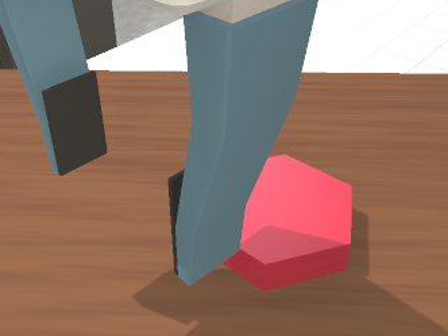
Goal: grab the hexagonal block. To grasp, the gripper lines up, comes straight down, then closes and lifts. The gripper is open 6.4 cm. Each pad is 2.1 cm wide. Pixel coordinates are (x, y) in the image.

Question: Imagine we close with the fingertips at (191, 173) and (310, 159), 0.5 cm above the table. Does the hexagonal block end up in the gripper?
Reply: No
